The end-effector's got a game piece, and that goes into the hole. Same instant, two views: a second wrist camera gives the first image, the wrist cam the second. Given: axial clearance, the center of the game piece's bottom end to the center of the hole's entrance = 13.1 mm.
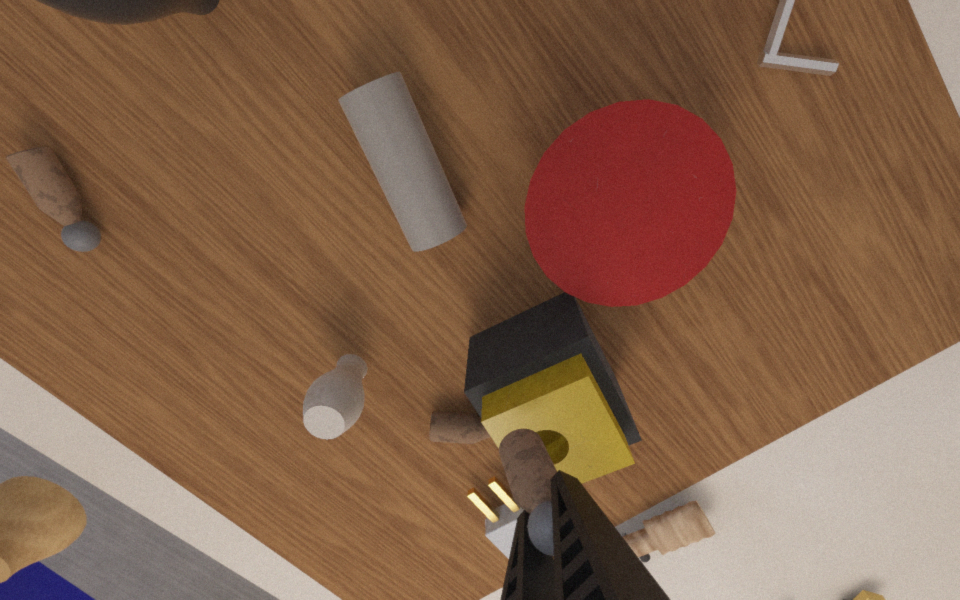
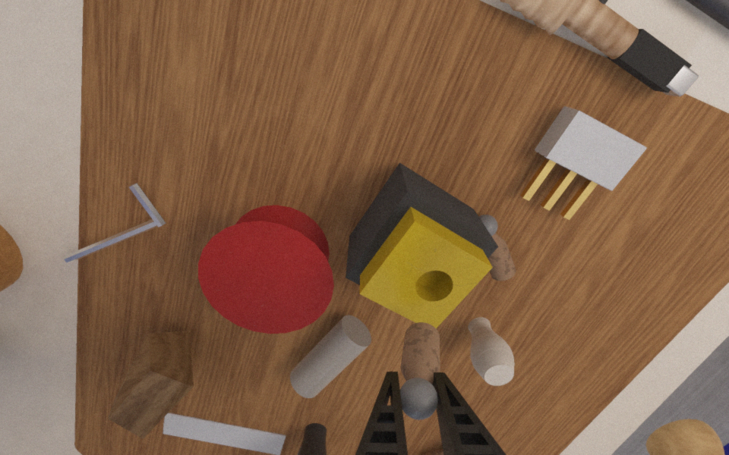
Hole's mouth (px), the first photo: (546, 448)
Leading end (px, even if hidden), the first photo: (520, 447)
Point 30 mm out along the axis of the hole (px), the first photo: (556, 524)
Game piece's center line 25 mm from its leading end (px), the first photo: (545, 507)
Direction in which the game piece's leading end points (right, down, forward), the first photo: [-0.16, -0.32, 0.93]
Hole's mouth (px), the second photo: (434, 286)
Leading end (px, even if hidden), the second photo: (422, 336)
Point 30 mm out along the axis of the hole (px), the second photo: (449, 340)
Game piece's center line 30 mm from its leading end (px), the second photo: (418, 394)
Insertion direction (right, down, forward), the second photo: [0.01, -0.45, 0.89]
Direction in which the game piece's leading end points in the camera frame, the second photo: [0.18, -0.34, 0.92]
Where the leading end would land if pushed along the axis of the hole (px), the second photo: (418, 313)
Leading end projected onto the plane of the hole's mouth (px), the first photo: (518, 418)
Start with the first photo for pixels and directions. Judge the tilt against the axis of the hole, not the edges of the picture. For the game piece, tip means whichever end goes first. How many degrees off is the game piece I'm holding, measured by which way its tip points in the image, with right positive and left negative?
-12°
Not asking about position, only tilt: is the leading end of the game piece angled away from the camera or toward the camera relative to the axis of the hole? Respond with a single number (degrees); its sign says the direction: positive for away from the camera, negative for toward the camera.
4
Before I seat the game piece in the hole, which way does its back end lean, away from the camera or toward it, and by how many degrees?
Toward the camera, by 4 degrees.
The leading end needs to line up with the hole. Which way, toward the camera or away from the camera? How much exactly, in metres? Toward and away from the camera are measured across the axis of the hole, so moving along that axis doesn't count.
Away, 0.0126 m
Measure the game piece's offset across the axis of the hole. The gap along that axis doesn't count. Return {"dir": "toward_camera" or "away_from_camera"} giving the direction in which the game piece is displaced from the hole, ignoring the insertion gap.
{"dir": "toward_camera"}
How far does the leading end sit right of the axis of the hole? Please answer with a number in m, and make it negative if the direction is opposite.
-0.0078
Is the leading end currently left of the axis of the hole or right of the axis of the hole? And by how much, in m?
Left, 0.0078 m
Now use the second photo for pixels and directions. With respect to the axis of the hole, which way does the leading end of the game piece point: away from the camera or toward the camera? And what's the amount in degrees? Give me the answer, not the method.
Away, 9°
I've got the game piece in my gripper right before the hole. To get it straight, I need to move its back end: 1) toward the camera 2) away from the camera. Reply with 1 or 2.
2
